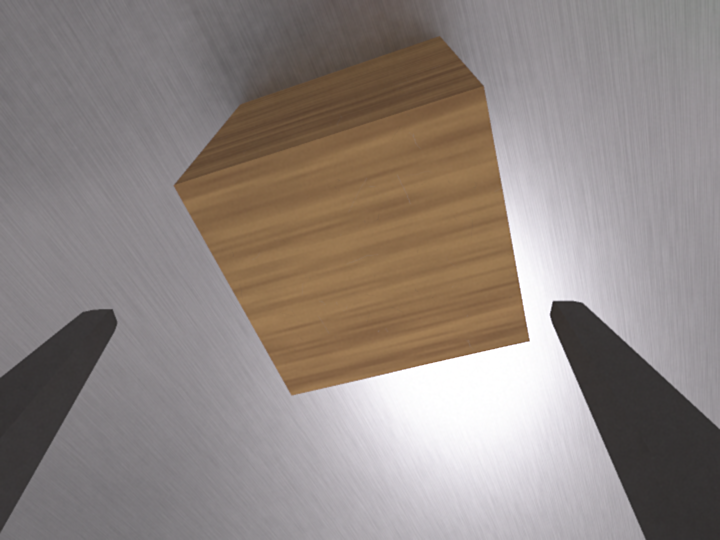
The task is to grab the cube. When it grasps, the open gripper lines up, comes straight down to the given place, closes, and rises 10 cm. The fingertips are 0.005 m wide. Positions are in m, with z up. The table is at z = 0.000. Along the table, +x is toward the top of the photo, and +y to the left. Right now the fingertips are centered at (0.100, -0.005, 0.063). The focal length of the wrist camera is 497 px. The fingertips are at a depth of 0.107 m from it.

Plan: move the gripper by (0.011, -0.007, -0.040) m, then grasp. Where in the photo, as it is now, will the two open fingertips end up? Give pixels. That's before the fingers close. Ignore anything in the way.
(192, 194) and (538, 186)

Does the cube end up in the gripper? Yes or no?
Yes
